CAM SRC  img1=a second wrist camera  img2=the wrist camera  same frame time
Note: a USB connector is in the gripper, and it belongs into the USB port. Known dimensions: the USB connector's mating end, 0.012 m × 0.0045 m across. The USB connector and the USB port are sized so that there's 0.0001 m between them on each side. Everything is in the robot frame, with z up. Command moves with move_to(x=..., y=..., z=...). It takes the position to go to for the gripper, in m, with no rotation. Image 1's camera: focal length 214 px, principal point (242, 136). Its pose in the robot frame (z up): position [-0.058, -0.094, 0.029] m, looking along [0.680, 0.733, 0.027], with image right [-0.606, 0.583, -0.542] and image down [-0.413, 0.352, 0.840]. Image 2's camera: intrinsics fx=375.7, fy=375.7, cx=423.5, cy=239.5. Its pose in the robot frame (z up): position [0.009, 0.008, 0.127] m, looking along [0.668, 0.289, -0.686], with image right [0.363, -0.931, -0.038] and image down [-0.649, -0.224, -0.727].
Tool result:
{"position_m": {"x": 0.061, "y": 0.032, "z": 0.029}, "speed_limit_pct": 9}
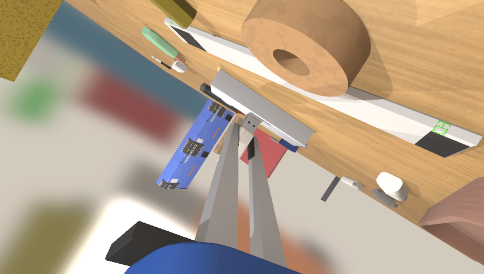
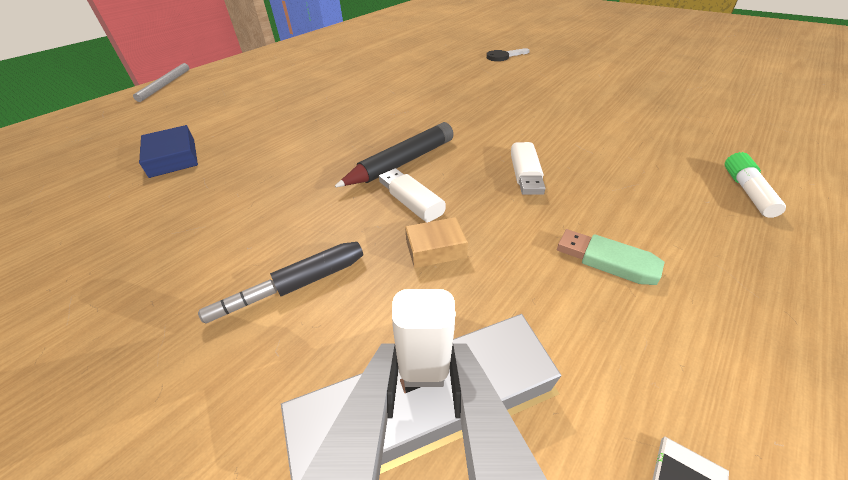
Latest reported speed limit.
9%

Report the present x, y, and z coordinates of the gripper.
{"x": 0.061, "y": 0.032, "z": 0.029}
